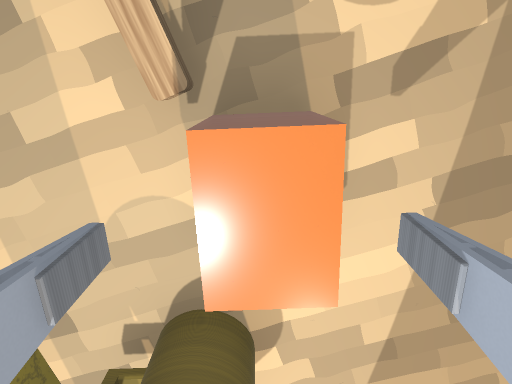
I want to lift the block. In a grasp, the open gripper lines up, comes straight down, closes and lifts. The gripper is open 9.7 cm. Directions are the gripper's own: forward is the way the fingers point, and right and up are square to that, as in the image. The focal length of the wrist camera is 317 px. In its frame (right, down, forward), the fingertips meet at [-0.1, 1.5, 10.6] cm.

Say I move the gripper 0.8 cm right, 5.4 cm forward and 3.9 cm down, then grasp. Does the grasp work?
Yes

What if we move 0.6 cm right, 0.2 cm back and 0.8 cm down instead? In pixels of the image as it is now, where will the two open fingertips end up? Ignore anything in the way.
[129, 263] and [417, 254]

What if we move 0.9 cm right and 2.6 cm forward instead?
[156, 211] and [391, 204]
